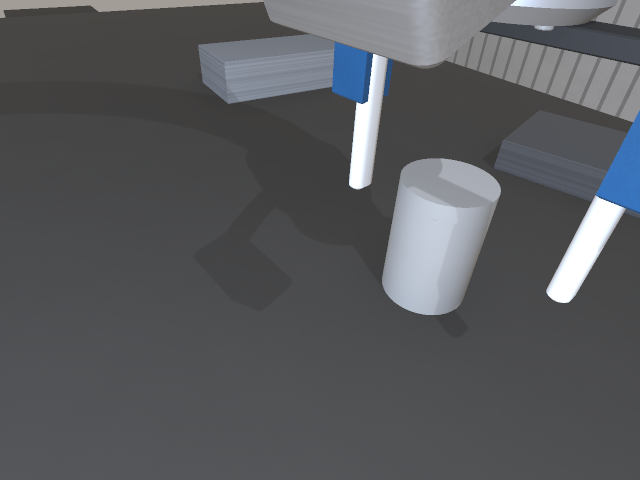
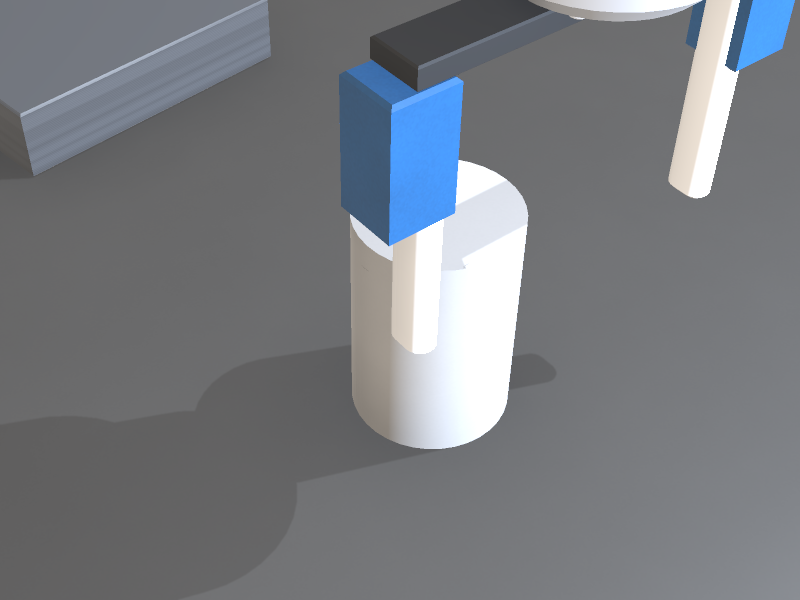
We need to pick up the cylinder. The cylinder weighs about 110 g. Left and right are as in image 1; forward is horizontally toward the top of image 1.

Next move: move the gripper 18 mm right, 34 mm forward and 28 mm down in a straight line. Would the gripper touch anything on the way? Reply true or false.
false
